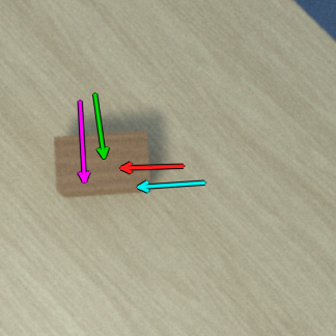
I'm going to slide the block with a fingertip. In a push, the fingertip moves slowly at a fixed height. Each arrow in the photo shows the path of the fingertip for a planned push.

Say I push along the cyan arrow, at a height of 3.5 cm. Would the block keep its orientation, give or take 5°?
No.
